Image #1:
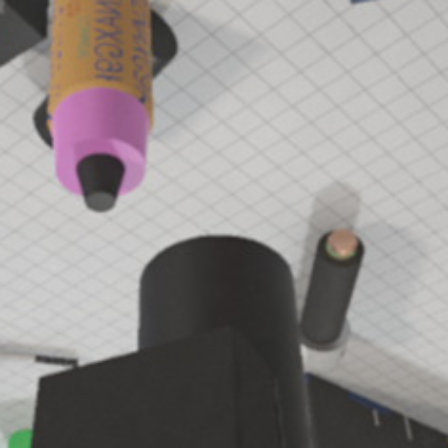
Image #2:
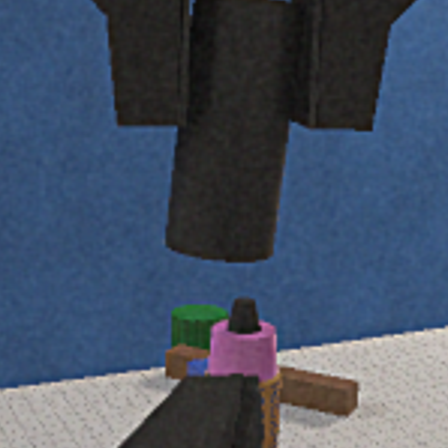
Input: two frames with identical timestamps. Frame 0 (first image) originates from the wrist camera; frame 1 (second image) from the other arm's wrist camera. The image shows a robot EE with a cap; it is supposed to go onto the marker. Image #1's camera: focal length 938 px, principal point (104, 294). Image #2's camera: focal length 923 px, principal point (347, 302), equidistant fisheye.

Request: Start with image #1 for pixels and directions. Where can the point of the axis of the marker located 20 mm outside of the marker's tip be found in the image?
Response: (99, 341)
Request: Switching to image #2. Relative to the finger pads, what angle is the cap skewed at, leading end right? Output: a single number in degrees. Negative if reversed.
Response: -5
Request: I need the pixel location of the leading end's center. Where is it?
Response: (218, 249)
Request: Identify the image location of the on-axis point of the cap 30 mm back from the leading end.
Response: (241, 64)
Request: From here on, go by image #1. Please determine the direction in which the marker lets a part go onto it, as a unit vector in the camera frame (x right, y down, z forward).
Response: [0.00, -0.82, 0.57]
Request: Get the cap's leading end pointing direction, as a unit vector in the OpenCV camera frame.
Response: [0.04, -0.77, 0.63]
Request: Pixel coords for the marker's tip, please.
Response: (100, 202)
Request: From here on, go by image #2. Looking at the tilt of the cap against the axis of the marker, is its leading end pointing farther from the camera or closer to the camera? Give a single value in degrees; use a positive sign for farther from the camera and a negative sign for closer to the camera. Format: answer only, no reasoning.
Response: -1
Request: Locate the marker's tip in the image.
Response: (244, 300)
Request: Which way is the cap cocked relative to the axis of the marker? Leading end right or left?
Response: Left
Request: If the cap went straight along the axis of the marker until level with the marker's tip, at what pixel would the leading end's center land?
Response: (217, 320)
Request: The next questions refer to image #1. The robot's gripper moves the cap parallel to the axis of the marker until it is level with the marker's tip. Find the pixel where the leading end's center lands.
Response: (208, 204)
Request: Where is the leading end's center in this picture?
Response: (215, 284)
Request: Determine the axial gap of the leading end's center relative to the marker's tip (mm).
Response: 12.1 mm
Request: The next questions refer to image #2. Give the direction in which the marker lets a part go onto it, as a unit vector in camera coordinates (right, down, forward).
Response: [-0.06, 0.96, 0.28]
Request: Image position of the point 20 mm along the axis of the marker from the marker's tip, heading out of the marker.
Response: (247, 189)
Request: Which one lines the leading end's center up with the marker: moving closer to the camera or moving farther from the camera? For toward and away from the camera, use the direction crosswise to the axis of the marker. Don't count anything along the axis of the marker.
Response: Farther
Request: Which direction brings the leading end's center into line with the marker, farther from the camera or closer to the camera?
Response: Farther
